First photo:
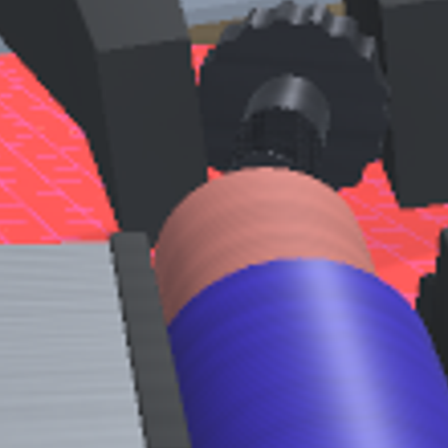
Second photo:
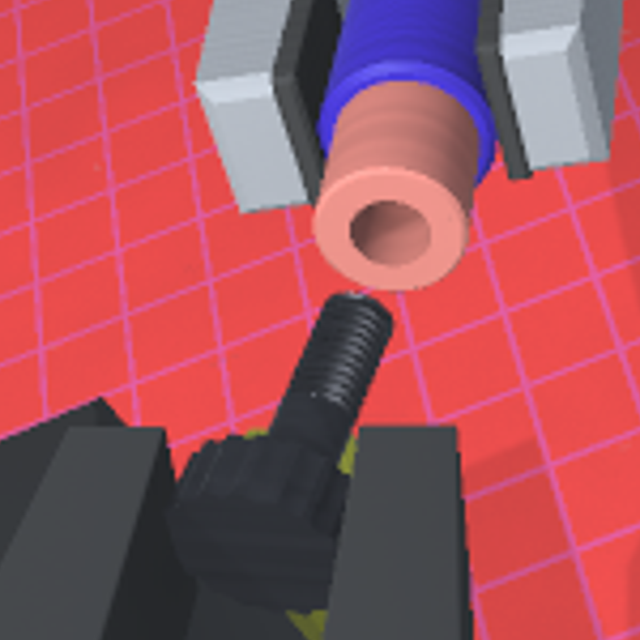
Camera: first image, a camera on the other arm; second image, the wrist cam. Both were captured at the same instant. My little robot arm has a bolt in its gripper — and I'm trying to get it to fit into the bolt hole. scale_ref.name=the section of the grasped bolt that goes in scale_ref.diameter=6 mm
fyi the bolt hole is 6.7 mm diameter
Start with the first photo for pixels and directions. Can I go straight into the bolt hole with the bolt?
Not yet. Tilt the bolt's tail end 11° left and 11° toward the camera, pivoting on its tip. Shift the bolt 1.4 mm left and 1.1 mm toward the camera. Then guide it straight in.
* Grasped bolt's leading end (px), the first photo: (263, 196)
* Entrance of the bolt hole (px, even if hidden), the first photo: (258, 258)
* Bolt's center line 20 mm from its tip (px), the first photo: (291, 105)
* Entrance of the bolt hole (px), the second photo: (390, 233)
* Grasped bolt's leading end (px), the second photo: (359, 315)
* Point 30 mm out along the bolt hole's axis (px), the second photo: (343, 493)
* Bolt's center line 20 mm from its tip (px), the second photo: (271, 522)
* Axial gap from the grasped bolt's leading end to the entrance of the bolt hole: 9.4 mm
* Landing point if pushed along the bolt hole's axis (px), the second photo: (373, 242)
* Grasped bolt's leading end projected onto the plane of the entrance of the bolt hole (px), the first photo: (284, 267)
